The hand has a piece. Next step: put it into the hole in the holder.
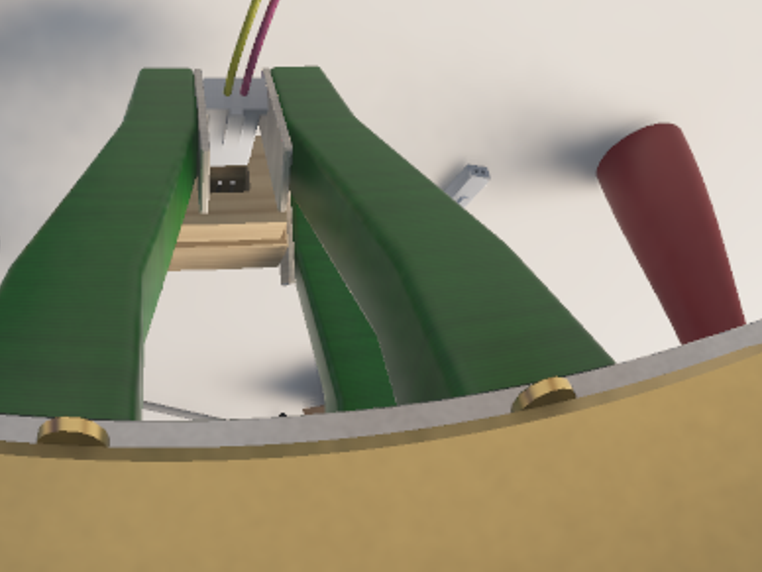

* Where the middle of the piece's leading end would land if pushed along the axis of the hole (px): (219, 179)

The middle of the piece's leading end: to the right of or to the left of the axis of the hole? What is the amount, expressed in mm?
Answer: Left, 1 mm

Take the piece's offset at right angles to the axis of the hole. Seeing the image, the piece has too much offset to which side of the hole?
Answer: The left
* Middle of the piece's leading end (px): (224, 153)
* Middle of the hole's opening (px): (226, 179)

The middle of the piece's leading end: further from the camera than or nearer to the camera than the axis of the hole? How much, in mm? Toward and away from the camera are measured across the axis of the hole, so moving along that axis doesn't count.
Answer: 0 mm
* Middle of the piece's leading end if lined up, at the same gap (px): (231, 152)

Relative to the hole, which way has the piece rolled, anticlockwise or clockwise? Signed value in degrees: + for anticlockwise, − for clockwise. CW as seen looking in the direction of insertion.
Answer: -1
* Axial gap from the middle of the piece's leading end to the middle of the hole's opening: 11 mm
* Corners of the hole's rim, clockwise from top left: (203, 166), (248, 165), (250, 191), (204, 193)
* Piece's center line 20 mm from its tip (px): (235, 94)
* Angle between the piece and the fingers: 59°

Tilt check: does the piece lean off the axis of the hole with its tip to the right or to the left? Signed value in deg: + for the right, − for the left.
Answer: -1
